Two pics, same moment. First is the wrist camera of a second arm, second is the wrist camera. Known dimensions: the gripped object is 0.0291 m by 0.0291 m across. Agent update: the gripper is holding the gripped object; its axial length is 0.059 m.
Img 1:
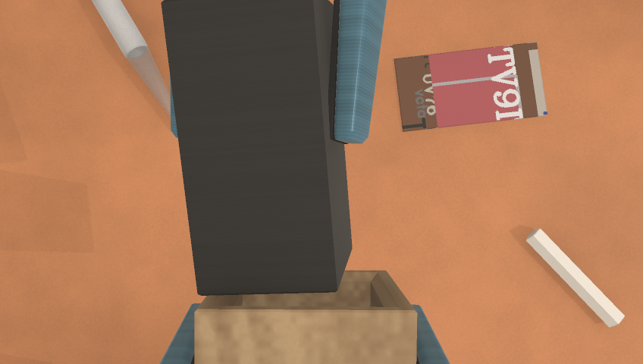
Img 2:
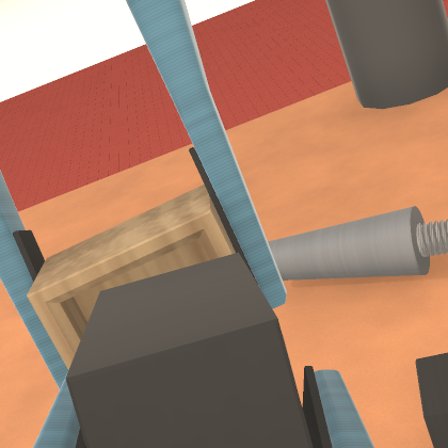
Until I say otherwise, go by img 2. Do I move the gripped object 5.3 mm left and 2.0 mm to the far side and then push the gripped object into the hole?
No. Swing the gripped object's tail end 9.4 degrees to the far side, pivoting on its tip. Roll it 10.4 degrees counterclockwise, as seen from its tail end. Then make that move, and guide it straight in.

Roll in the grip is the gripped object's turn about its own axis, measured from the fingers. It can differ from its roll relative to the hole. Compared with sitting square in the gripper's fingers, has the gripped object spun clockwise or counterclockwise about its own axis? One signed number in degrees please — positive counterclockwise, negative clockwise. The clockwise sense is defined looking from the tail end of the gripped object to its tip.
15.5
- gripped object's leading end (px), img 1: (282, 271)
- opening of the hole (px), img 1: (306, 286)
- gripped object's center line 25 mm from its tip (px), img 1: (271, 162)
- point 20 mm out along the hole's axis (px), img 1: (307, 197)
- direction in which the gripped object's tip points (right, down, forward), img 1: [0.08, 0.98, 0.17]
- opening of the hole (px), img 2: (162, 340)
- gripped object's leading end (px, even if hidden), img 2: (188, 338)
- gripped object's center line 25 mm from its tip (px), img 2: (192, 375)
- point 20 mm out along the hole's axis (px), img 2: (159, 384)
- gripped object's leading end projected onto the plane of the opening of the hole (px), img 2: (188, 332)
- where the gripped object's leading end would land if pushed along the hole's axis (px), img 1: (281, 285)

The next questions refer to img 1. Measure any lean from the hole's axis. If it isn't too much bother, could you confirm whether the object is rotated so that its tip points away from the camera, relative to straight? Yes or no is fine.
Yes

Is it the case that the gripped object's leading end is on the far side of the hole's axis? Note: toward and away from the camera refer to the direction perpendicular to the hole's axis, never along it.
yes

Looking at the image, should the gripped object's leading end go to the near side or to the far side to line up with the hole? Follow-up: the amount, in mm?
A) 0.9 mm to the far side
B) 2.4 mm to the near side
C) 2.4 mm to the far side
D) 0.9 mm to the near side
D
